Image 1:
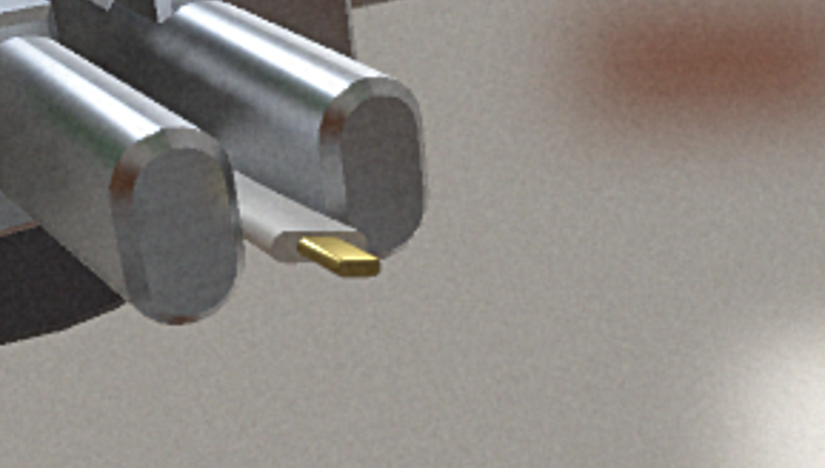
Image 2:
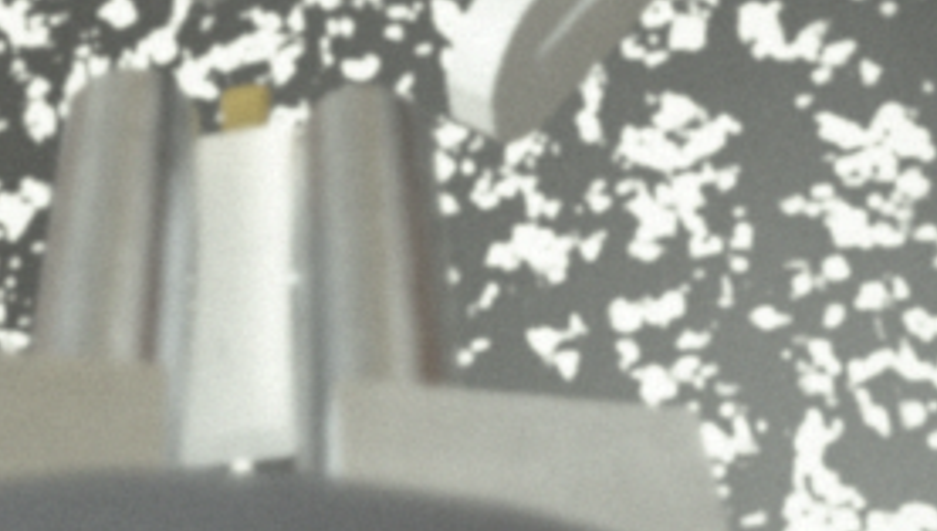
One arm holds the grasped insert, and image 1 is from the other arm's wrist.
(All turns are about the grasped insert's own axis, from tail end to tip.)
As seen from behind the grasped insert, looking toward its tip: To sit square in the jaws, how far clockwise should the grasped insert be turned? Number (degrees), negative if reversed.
17.1

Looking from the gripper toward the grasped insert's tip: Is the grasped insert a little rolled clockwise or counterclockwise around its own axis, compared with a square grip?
Counterclockwise

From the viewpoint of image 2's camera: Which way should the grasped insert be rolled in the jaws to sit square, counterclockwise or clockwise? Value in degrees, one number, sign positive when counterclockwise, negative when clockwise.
-17.1
